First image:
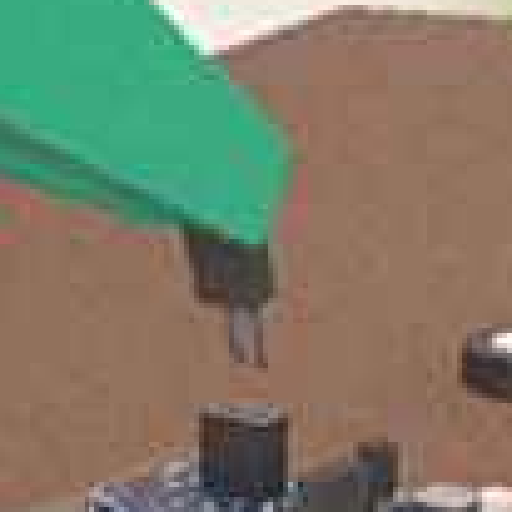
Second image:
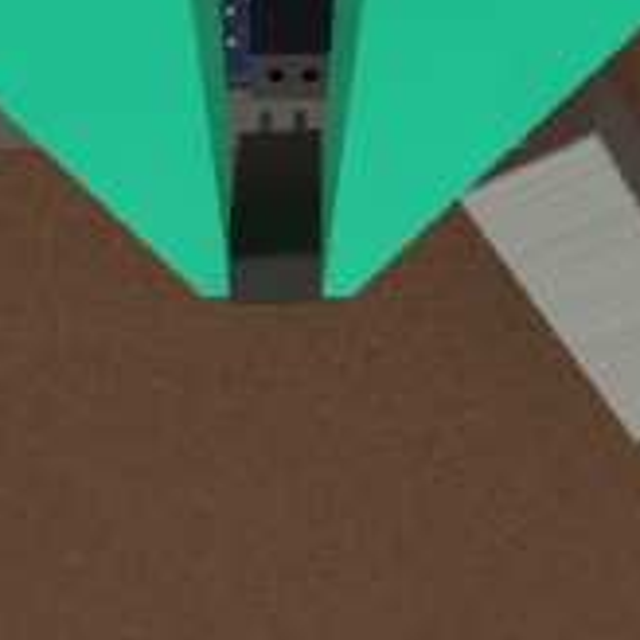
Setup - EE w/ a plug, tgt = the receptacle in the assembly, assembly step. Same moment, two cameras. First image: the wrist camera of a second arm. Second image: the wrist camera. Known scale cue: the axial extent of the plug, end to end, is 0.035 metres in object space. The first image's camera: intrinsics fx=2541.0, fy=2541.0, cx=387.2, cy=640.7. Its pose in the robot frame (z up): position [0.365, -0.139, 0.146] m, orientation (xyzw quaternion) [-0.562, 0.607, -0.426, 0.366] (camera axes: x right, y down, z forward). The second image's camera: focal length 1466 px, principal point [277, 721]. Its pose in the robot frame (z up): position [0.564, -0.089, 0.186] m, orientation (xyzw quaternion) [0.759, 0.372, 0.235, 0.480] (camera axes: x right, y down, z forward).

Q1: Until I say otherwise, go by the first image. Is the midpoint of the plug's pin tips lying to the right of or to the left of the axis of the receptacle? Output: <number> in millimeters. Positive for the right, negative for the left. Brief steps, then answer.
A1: Leading end at [250, 364], receptacle at [244, 412]
Gap along the axis ≈ 6.1 mm
Pushed straight in, it lands at [250, 414]
Its miss has a component of 5.2 px to the right
Scale that way ≈ 8.57 px/mm
Offset = 5.2 / 8.57 = 0.6 mm
=> +0.6
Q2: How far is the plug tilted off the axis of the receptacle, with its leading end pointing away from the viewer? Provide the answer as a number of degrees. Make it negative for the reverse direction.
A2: +18
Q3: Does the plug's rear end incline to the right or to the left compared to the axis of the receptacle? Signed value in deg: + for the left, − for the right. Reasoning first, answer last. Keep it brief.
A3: Leading end at [250, 364]
10 mm back along its center line: [235, 291]
If it were straight, that would be at [252, 279]
The difference has a component of 16.0 px to the left
At about 8.8 px/mm, that's 16.0 / 8.8 = 1.8 mm
Its rear end leans asin(1.8 / 10) = 10° that way, so its leading end points to the right
=> +10
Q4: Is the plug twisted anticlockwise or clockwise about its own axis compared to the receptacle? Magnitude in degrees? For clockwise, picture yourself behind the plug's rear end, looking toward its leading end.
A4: Anticlockwise, 3 degrees
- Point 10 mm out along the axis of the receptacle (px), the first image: [246, 328]
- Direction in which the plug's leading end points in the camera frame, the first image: [0.14, 0.76, 0.64]
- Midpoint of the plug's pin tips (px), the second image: [283, 116]
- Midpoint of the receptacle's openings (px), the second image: [293, 77]
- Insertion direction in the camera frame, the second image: [0.00, -0.90, 0.43]
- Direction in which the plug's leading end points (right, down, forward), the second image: [0.02, -0.69, 0.72]
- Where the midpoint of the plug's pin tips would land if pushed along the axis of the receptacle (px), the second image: [283, 73]
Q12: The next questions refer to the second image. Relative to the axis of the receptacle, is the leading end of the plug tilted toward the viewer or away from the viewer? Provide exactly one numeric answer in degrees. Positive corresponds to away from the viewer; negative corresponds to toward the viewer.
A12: +21
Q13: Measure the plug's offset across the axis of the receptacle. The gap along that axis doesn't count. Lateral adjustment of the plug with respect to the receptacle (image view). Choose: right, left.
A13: Right
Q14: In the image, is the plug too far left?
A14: Yes
